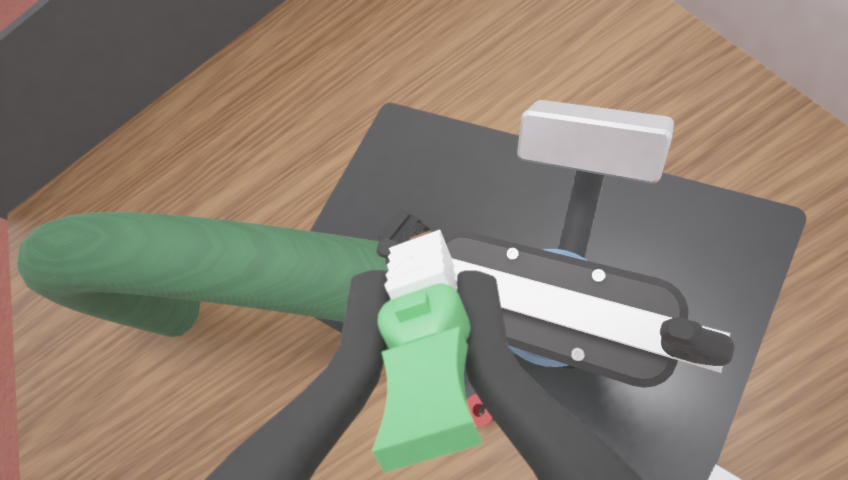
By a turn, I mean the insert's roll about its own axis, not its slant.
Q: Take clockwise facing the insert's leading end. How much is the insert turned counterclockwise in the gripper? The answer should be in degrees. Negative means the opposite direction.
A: -21.1
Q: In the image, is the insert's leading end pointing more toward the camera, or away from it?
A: away
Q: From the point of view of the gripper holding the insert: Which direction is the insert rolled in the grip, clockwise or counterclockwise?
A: counterclockwise
